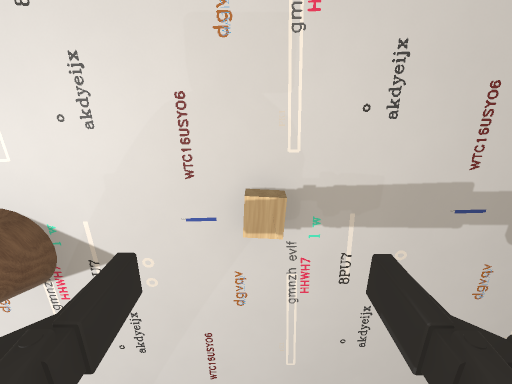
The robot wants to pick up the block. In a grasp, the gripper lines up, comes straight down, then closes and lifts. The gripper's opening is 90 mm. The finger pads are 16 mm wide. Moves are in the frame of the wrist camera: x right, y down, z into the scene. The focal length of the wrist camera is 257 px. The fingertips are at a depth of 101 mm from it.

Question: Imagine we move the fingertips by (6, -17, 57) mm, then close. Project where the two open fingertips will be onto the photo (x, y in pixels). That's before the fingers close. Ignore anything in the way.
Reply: (191, 216) and (338, 216)

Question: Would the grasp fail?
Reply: No.

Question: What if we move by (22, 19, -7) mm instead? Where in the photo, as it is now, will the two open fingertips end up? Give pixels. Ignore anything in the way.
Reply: (192, 330) and (438, 331)

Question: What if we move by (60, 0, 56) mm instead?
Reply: (279, 244) and (426, 244)

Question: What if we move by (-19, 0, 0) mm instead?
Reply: (91, 273) and (320, 274)

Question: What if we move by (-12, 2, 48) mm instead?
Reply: (157, 250) and (311, 250)

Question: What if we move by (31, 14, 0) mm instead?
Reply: (218, 309) and (446, 310)

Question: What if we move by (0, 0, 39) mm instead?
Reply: (172, 250) and (337, 251)

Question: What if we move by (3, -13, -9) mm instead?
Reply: (138, 245) and (389, 246)

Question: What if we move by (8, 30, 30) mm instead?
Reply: (182, 312) and (357, 313)
